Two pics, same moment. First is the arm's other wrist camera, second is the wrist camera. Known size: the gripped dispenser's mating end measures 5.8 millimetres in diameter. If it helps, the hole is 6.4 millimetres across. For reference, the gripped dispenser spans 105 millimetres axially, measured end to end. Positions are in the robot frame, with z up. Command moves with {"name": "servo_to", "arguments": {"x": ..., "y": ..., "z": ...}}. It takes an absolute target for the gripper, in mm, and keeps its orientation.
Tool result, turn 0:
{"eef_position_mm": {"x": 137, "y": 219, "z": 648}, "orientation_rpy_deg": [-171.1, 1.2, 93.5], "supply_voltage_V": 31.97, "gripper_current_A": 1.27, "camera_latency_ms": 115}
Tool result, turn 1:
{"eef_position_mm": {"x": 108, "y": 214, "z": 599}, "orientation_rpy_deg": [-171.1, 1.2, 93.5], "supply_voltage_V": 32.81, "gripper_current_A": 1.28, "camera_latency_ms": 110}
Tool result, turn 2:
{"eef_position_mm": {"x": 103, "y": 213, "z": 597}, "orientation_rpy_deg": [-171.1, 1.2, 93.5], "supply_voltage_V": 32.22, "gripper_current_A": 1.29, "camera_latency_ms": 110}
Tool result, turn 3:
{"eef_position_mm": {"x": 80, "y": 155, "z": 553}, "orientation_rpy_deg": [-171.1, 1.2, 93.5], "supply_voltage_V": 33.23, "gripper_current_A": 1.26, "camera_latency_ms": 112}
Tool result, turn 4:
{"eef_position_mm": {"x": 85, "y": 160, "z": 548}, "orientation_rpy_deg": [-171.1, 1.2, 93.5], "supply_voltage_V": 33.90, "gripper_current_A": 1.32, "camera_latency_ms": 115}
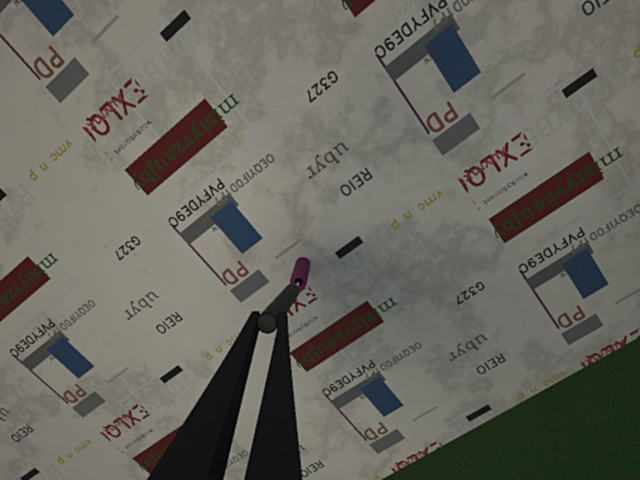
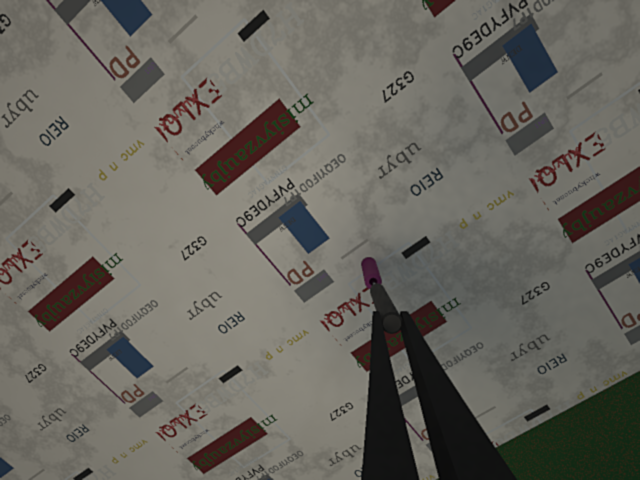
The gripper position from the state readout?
{"x": 85, "y": 160, "z": 548}
